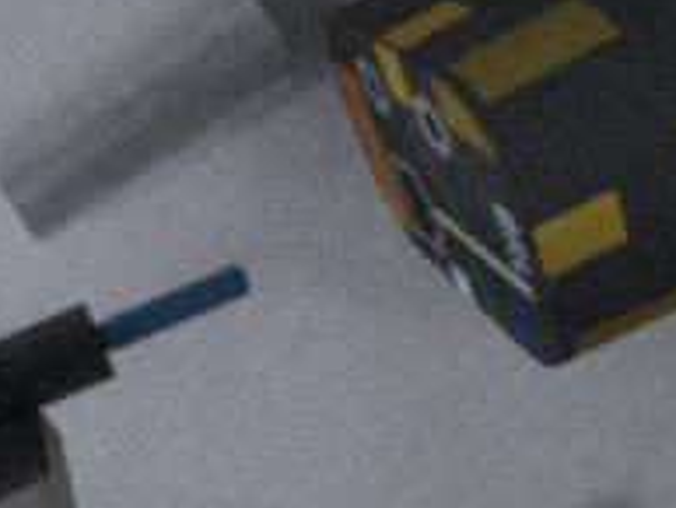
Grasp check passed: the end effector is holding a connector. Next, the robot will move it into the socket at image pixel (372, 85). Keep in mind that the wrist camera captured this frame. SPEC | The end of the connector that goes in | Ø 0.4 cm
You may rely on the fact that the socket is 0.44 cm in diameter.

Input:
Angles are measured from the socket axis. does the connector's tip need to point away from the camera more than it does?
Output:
no

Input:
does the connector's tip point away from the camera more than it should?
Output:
yes

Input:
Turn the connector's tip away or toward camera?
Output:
toward

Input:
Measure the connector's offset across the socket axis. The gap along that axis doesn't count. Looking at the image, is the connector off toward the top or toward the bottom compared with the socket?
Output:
It's off toward the bottom of the image.

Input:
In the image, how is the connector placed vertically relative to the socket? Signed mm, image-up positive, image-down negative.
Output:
-14 mm

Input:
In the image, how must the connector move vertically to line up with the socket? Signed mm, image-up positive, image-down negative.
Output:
+14 mm

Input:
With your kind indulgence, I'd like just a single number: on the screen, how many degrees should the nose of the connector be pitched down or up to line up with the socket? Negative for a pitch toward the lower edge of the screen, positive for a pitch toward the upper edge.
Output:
+5°

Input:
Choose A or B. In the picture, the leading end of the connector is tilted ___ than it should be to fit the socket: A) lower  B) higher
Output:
A

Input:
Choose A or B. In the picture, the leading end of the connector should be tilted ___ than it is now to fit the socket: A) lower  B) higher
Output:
B

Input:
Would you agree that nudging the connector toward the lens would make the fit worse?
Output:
Yes
